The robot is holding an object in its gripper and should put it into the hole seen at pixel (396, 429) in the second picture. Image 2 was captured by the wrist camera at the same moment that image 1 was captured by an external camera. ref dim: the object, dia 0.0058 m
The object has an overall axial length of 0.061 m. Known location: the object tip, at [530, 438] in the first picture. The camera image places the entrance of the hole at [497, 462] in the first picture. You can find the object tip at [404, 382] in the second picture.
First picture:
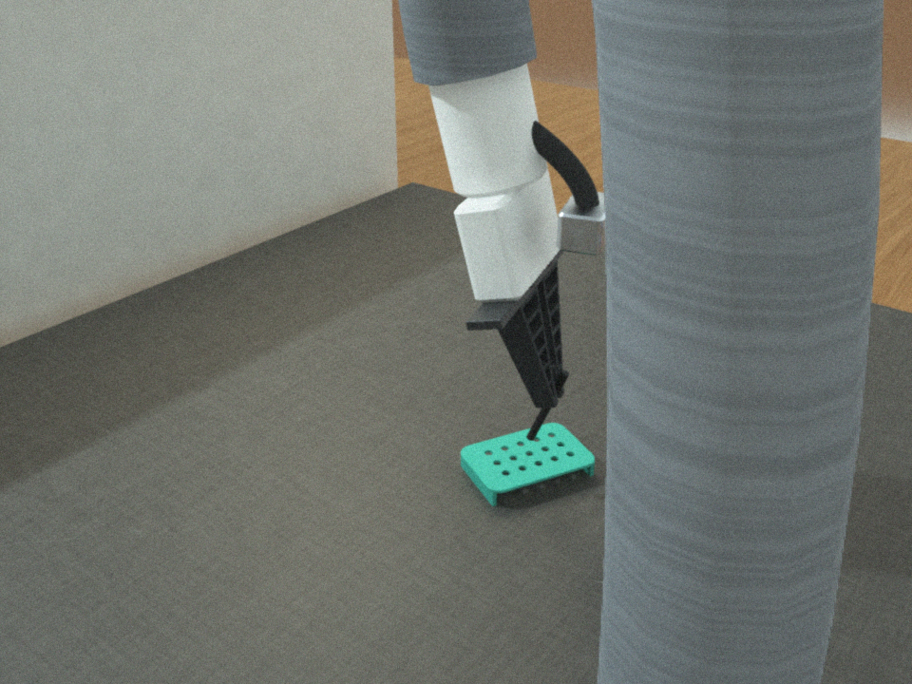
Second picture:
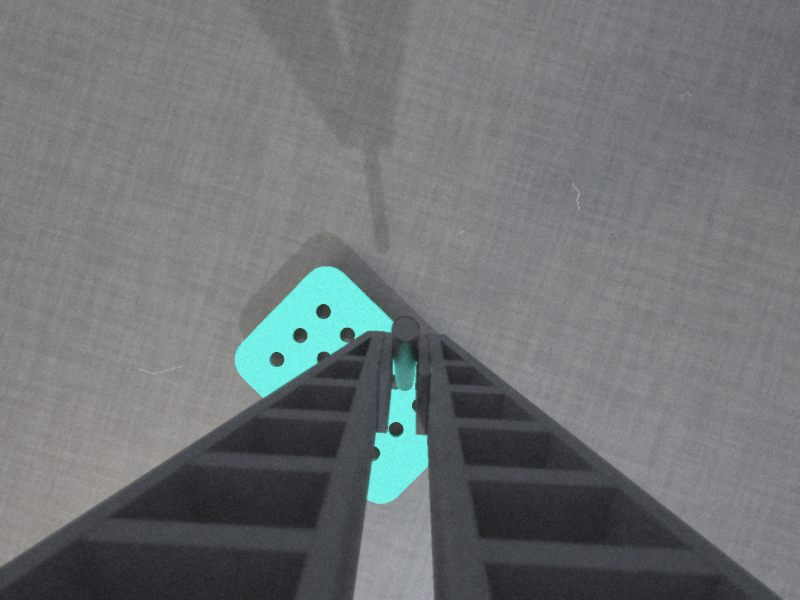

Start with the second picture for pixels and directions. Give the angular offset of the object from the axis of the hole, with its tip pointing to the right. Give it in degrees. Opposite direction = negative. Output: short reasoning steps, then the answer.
Tip at [404, 382]
50 mm back along its center line: [405, 343]
If it were straight, that would be at [402, 426]
The difference has a component of 2.8 px to the right
At about 4.55 px/mm, that's 2.8 / 4.55 = 0.6 mm
Its back end leans asin(0.6 / 50) = 1° that way, so its tip points to the left
Answer: -1

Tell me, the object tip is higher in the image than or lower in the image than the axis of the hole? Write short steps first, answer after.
Tip at [404, 382], hole at [396, 429]
Gap along the axis ≈ 29.5 mm
Pushed straight in, it lands at [405, 368]
Its miss has a component of 61.5 px toward the top of the picture
Scale that way ≈ 2.55 px/mm
Offset = 61.5 / 2.55 = 24.1 mm
Answer: higher

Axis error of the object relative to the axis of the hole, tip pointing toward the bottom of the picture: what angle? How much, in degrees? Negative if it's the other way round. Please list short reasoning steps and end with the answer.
Tip at [404, 382]
50 mm back along its center line: [405, 343]
If it were straight, that would be at [402, 426]
The difference has a component of 79.7 px toward the top of the picture
At about 4.54 px/mm, that's 79.7 / 4.54 = 17.6 mm
Its back end leans asin(17.6 / 50) = 21° that way, so its tip points toward the bottom of the picture
Answer: 21

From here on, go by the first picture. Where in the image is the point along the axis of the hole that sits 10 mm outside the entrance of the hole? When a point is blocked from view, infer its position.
[497, 451]

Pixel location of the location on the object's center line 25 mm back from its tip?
[544, 412]

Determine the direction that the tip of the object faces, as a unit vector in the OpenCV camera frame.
[-0.32, 0.75, 0.58]

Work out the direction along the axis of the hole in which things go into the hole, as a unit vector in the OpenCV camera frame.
[0.00, 0.87, 0.49]

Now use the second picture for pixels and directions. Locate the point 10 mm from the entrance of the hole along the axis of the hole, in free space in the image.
[395, 437]

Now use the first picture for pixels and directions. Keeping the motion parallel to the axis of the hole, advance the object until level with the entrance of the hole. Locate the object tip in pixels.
[528, 472]

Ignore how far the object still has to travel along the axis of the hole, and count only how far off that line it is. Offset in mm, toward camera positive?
10.1 mm

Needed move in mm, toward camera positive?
-10.1 mm
